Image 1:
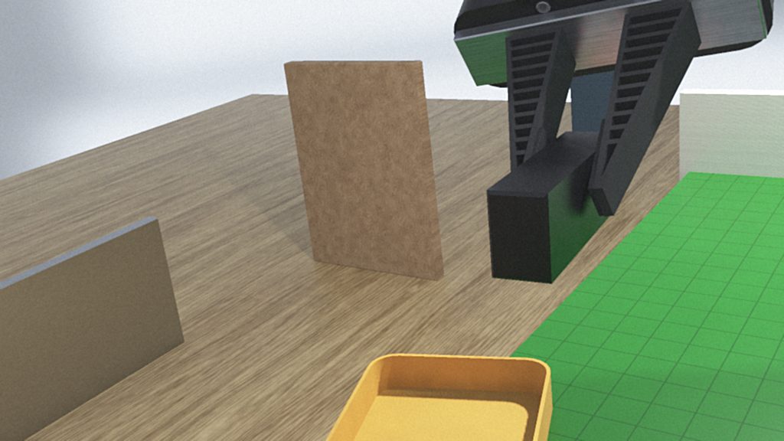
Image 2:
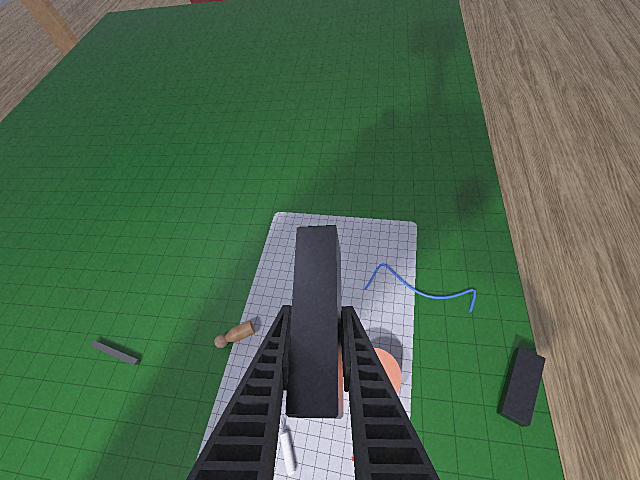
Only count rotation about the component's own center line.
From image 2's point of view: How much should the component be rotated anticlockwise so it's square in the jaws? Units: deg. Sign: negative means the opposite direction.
-8

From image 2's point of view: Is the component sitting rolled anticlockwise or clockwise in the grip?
anticlockwise

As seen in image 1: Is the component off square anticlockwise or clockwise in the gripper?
clockwise
